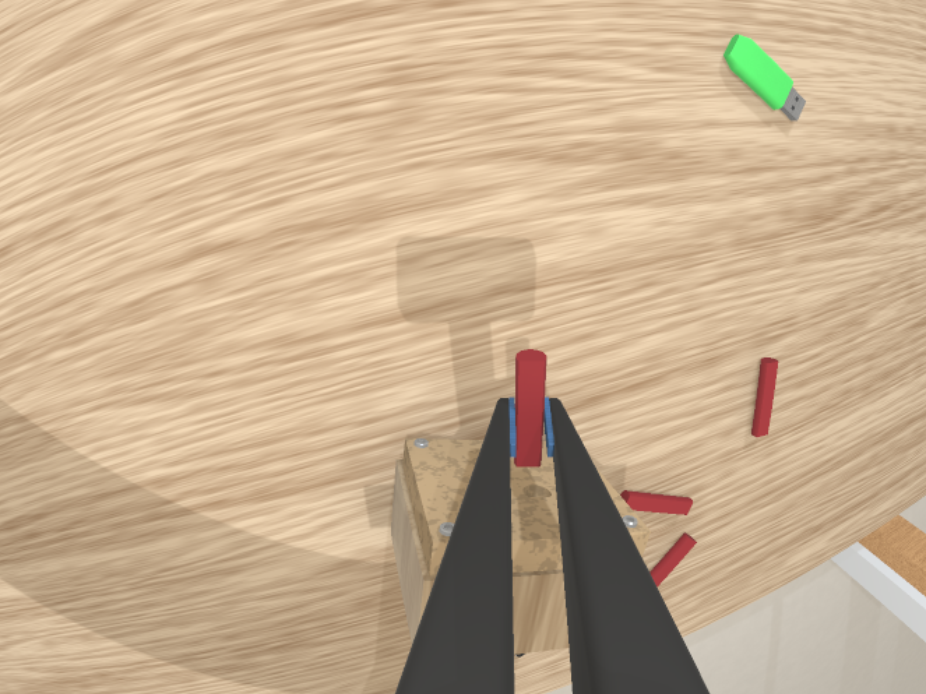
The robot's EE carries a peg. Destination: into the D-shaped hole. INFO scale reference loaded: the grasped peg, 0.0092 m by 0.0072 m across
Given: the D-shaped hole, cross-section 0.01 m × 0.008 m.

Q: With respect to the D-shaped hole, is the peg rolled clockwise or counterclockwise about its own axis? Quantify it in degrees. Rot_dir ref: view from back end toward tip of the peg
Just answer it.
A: 15° clockwise
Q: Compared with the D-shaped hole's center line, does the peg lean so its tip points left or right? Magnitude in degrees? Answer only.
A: 7° right
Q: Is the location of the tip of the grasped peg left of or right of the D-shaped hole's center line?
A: left
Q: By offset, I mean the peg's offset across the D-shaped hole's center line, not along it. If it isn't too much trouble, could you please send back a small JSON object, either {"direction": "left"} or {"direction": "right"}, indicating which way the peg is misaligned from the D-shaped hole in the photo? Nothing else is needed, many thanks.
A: {"direction": "left"}
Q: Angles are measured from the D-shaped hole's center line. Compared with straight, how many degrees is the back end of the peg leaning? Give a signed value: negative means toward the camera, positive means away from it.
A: -15°
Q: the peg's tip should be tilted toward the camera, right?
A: yes
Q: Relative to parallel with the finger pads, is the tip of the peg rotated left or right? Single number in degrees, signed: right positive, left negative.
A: 0
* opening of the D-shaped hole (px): (537, 492)
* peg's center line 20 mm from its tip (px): (529, 413)
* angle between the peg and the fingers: 90°
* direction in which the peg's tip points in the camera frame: [0.00, 0.85, 0.52]
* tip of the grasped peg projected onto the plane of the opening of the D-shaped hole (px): (522, 487)
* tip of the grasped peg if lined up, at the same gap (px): (542, 466)
